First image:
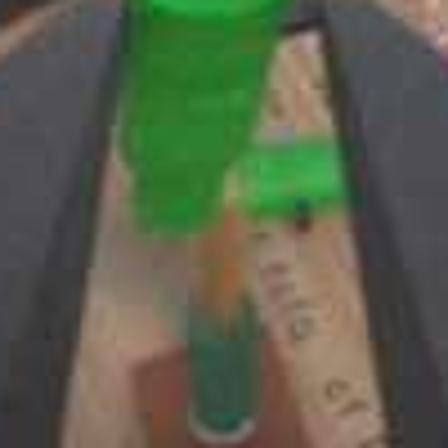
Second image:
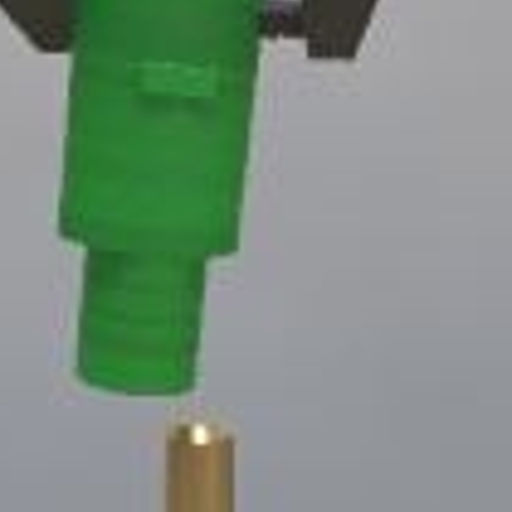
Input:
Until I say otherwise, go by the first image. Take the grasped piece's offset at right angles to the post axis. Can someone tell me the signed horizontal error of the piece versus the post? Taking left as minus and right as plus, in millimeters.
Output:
-8 mm
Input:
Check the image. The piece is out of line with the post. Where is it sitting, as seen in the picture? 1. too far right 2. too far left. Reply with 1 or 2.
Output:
2
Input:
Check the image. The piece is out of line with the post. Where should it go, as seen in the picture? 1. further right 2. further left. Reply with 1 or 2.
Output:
1
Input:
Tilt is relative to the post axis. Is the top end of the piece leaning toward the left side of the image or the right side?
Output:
Right side
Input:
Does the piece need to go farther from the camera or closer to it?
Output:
Farther from the camera, by 7 mm.
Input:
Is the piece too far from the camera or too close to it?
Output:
Too close to the camera, by 7 mm.
